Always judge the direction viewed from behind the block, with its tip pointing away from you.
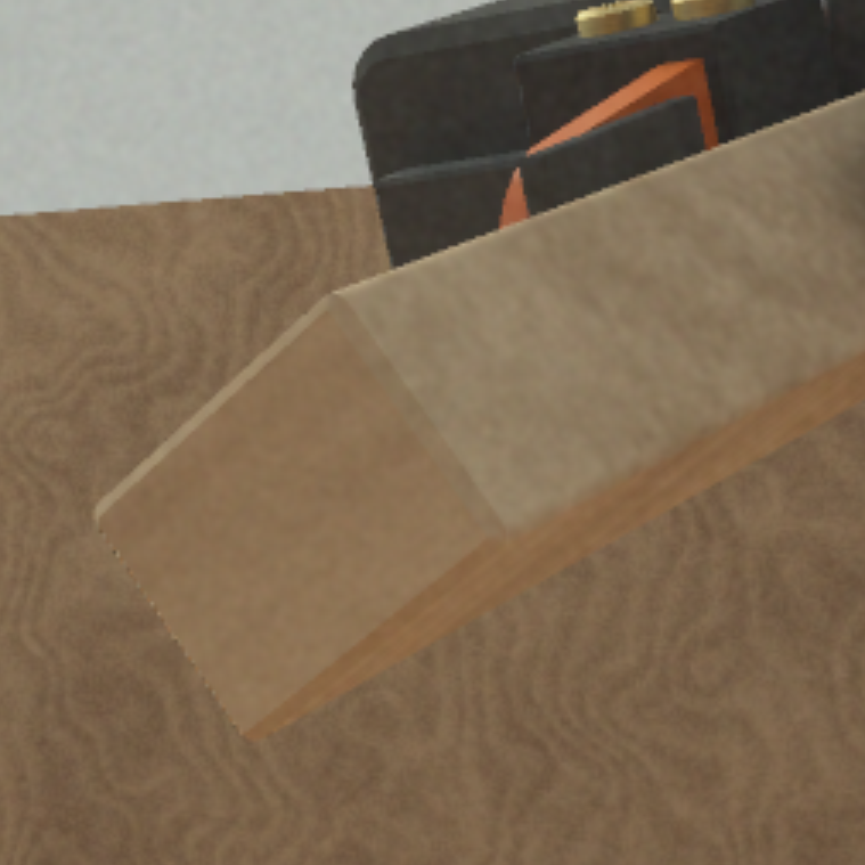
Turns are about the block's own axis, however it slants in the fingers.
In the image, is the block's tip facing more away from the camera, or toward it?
Toward
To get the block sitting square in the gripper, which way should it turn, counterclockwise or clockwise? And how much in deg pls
28° counterclockwise
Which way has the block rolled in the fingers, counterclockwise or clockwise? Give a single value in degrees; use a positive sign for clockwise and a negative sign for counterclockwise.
28
